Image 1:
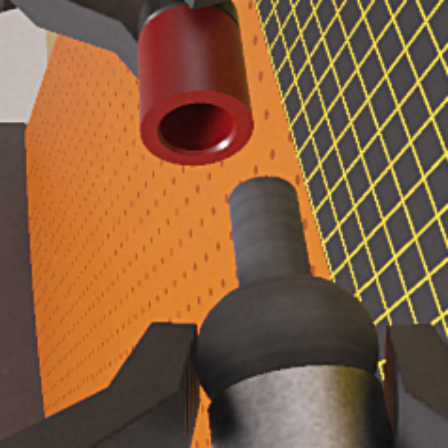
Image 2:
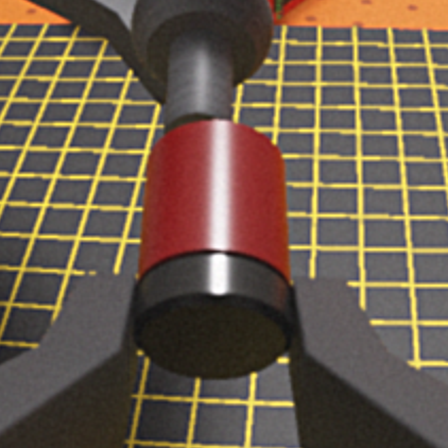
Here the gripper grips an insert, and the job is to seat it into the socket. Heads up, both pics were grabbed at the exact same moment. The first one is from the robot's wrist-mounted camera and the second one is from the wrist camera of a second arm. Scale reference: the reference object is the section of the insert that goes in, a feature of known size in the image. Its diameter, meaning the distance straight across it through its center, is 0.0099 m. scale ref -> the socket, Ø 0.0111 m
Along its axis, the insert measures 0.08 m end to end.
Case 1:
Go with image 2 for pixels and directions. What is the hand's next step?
Shift the insert 2.5 mm right and 8.0 mm towards the camera. Then push it straight in.
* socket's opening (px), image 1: (197, 130)
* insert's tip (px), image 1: (262, 195)
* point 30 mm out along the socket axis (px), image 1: (214, 304)
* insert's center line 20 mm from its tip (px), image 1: (281, 321)
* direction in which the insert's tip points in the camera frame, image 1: [-0.17, -0.79, 0.59]
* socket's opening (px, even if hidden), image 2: (215, 170)
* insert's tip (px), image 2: (197, 136)
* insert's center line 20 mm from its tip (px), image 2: (201, 46)
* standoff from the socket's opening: 13.7 mm
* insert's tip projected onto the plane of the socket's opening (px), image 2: (194, 210)
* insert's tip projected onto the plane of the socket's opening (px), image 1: (251, 123)
